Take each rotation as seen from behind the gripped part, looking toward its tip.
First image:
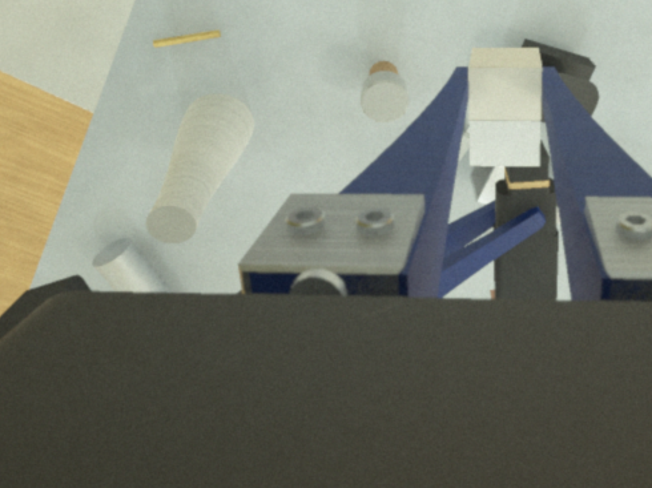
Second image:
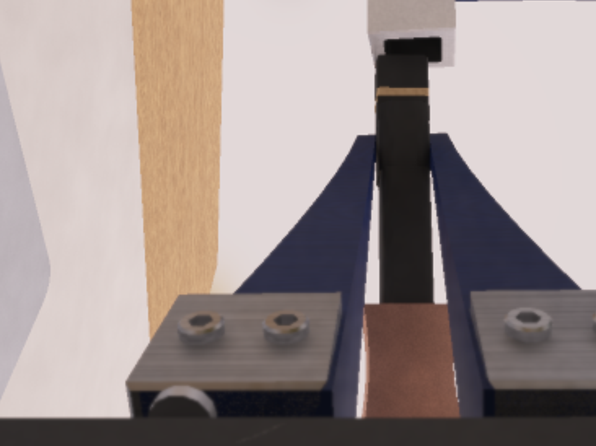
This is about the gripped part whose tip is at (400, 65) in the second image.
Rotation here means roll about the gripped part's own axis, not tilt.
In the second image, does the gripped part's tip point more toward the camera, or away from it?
away

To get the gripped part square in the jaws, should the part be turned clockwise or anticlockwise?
anticlockwise
